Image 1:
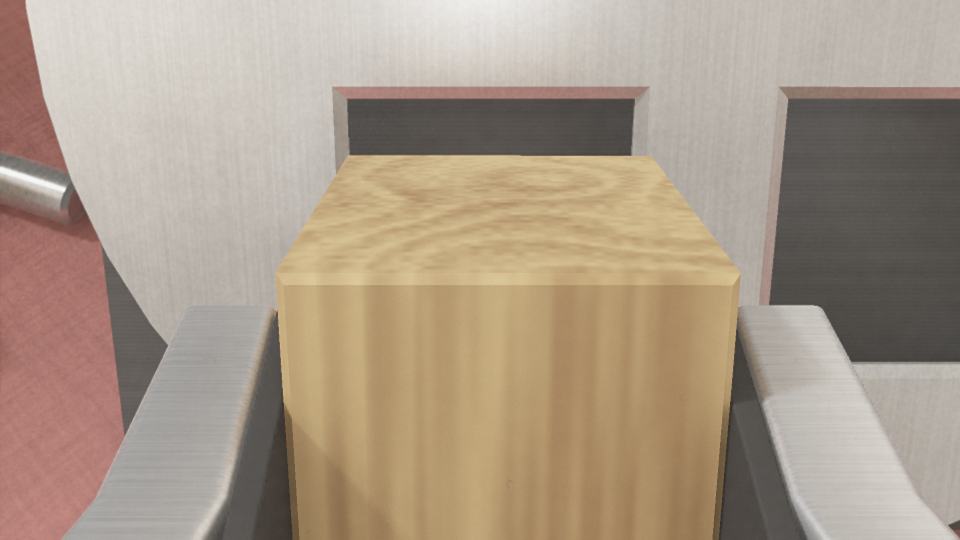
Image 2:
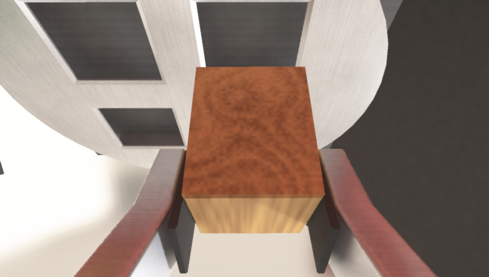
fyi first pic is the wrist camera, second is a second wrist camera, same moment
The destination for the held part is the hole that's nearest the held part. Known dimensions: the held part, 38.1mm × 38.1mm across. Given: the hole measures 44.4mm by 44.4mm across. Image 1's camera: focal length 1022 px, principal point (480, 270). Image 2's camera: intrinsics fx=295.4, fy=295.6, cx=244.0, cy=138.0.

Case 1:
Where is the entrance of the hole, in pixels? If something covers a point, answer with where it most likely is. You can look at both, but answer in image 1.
(490, 239)

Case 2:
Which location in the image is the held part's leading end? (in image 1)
(498, 296)

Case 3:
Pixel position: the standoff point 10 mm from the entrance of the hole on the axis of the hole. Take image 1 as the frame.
(491, 258)

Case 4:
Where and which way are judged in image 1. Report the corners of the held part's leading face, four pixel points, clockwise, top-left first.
(354, 160), (643, 160), (630, 422), (364, 421)

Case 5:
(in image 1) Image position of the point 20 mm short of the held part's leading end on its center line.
(500, 355)

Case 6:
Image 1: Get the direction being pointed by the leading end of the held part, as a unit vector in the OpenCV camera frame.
[0.00, -0.31, 0.95]

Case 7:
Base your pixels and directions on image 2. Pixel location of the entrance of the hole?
(250, 48)

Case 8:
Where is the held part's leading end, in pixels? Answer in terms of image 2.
(249, 99)

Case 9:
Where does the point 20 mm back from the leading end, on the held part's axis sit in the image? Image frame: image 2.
(250, 142)

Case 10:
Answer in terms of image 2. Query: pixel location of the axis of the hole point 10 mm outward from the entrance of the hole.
(251, 64)

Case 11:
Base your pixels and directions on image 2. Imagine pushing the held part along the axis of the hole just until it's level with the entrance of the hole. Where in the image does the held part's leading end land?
(249, 49)

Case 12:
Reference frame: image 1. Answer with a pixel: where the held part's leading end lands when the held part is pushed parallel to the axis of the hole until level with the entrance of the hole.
(495, 234)

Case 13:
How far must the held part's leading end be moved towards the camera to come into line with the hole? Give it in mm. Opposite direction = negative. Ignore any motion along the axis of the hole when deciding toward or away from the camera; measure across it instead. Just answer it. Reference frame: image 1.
-0.7

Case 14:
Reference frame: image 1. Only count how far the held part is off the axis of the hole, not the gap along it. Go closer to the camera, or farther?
Farther.

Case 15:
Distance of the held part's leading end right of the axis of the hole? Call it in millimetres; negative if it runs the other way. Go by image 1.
0.8

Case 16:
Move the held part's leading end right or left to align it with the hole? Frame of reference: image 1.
left

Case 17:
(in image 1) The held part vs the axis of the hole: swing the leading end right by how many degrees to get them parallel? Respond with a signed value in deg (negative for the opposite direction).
0

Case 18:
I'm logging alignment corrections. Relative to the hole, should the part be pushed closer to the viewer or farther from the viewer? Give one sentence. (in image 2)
It should be pushed closer to the viewer.

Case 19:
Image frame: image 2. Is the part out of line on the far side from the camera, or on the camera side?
On the far side from the camera, 0.7 mm.

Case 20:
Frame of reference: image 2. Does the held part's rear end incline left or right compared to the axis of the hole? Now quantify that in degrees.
0°
